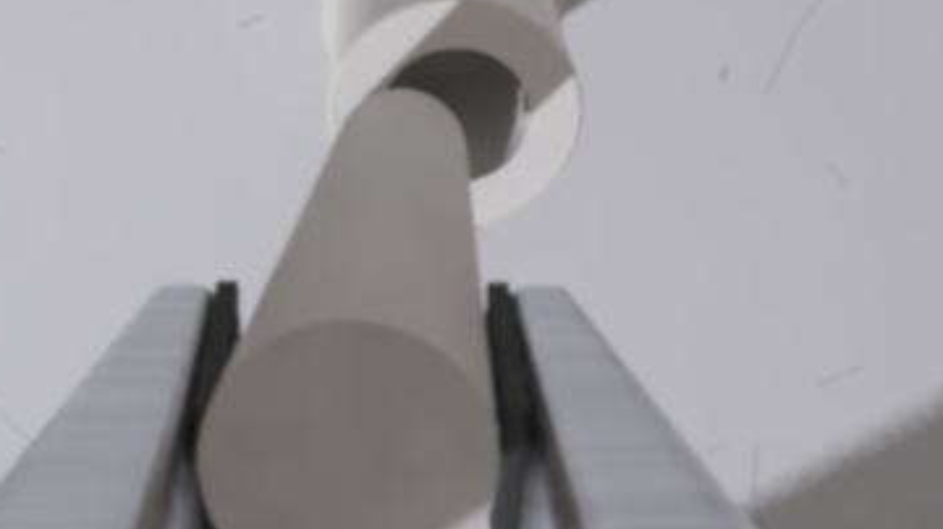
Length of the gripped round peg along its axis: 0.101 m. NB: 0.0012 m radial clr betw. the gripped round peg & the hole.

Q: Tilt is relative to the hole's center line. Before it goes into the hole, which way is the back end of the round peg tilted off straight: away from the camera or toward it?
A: The back end is tilted 18° toward the camera.
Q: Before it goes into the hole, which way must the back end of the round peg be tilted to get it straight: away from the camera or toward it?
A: The back end must be tilted 18° away from the camera.
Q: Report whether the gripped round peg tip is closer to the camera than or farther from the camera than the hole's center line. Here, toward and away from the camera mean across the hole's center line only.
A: farther
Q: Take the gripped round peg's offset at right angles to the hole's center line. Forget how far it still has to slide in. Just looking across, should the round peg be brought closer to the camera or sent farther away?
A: closer
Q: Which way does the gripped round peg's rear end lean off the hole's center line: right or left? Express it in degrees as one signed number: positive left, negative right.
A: 1
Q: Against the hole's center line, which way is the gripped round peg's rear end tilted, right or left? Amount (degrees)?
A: left, 1 degree
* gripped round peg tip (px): (400, 155)
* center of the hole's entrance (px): (455, 117)
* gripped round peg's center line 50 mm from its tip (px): (384, 248)
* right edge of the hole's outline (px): (530, 111)
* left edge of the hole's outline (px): (380, 123)
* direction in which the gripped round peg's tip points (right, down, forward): [0.01, -0.20, 0.98]
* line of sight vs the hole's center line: 26 degrees
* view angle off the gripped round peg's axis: 10 degrees
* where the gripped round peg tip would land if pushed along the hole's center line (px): (400, 145)
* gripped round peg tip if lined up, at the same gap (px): (456, 126)
